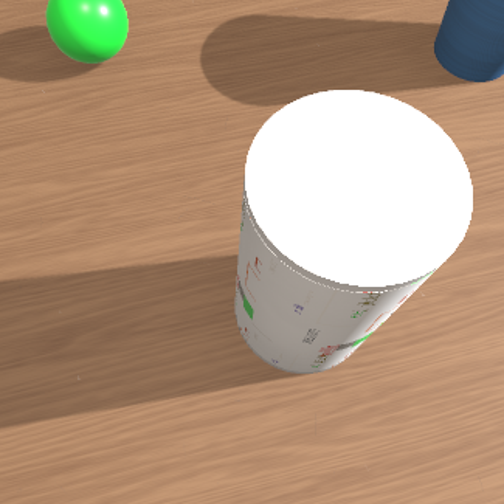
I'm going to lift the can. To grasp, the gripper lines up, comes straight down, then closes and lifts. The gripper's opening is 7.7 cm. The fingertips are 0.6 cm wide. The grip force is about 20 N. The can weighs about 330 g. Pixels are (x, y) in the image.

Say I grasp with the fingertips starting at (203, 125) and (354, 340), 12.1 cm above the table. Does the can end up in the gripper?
No
